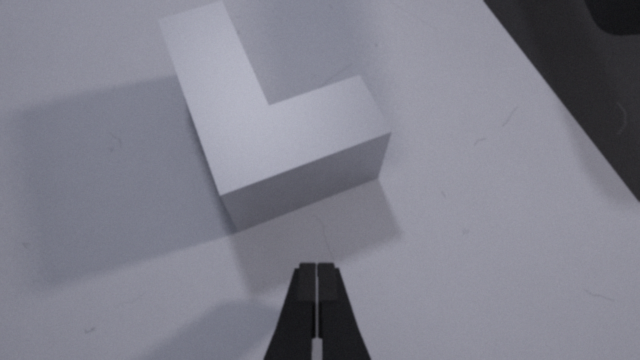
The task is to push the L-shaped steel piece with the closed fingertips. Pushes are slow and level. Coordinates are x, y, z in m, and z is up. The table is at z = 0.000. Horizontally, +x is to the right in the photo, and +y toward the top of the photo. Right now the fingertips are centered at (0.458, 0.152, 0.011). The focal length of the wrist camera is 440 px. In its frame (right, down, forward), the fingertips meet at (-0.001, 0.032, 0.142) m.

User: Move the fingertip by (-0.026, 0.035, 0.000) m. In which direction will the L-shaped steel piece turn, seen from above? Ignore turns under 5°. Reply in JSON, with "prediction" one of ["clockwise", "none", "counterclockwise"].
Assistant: {"prediction": "clockwise"}
